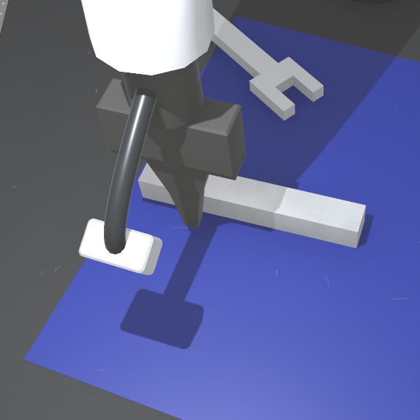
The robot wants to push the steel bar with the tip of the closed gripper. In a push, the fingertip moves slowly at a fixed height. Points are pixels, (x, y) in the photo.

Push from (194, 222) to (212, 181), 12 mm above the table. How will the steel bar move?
It slides, and turns clockwise by about 15° (seen from above).
